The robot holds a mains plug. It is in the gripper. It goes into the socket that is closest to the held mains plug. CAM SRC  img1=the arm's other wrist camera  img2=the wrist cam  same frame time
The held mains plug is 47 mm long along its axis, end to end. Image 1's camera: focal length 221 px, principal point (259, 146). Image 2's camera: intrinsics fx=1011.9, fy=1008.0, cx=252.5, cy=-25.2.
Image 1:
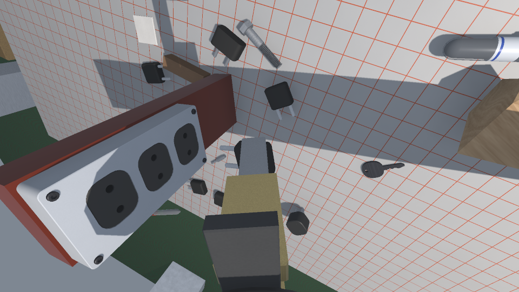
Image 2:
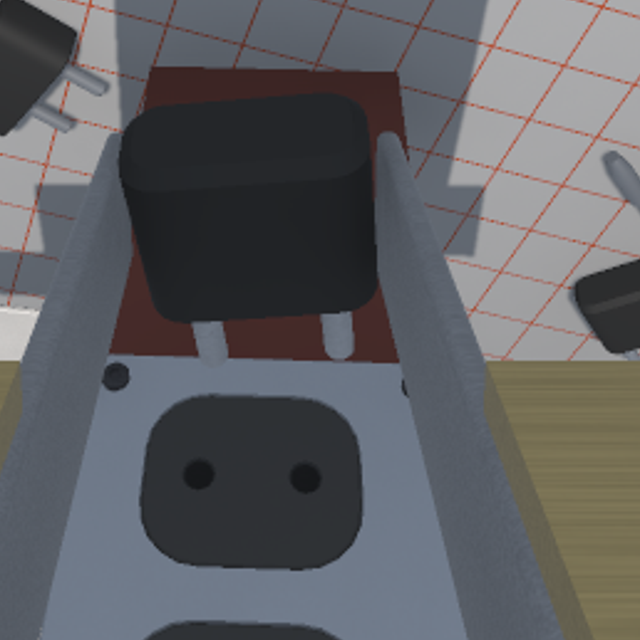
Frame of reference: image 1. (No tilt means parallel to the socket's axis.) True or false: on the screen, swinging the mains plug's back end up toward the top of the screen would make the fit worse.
True

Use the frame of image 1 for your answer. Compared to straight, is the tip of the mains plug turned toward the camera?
No

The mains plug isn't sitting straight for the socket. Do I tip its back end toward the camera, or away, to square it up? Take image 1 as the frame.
Away

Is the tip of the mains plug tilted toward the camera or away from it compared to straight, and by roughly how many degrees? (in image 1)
Away from the camera, 4°

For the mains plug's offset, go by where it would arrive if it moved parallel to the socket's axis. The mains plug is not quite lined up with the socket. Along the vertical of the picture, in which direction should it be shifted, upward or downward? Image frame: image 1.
Upward

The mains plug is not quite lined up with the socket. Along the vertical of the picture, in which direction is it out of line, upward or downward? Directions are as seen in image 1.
Downward

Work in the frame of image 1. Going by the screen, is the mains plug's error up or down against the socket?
The error is down on the screen.

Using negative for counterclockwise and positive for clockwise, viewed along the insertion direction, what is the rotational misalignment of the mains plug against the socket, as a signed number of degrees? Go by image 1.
-2°

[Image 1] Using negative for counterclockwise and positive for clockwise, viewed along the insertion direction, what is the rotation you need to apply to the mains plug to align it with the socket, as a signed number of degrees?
+2°
